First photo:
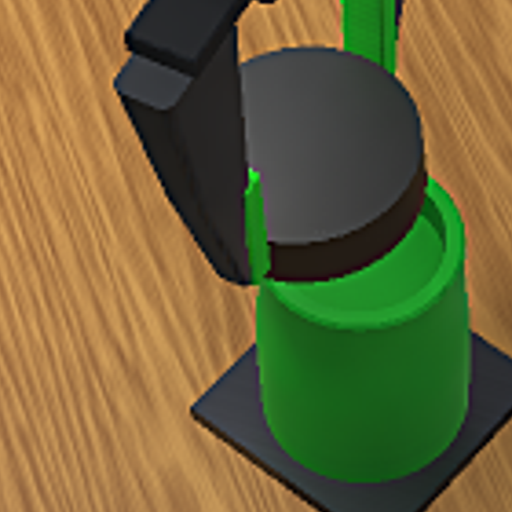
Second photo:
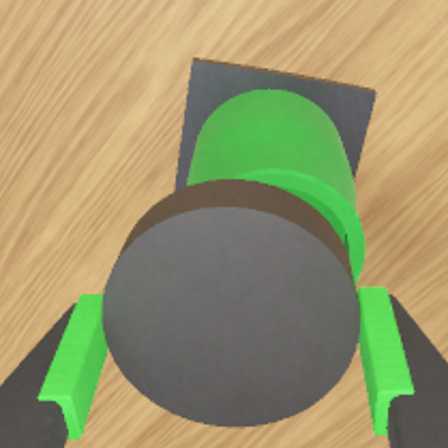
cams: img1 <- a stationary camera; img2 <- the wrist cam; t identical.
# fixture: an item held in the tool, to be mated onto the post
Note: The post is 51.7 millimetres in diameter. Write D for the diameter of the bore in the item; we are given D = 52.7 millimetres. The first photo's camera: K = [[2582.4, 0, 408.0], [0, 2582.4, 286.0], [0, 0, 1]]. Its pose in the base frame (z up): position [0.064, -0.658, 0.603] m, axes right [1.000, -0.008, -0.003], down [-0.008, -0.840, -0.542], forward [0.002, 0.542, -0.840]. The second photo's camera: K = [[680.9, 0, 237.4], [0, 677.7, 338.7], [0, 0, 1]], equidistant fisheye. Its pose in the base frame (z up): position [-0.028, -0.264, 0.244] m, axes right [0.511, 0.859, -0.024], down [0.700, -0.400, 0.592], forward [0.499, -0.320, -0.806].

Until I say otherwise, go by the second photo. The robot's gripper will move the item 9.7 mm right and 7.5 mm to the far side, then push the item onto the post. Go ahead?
Not yet. Swing the item's rear end 3.3 degrees to the far side, pivoting on its leading end. Then make that move, and guide it straight on.
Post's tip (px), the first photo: (360, 238)
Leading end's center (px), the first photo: (309, 184)
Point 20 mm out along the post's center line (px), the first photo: (358, 191)
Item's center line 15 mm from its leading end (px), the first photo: (302, 146)
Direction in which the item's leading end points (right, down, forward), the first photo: [0.07, 0.54, 0.84]
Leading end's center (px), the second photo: (234, 290)
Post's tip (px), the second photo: (273, 256)
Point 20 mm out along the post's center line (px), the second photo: (274, 295)
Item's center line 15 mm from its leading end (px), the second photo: (230, 323)
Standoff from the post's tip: 29.8 mm
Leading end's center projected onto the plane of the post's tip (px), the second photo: (237, 232)
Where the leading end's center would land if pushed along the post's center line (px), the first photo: (313, 254)
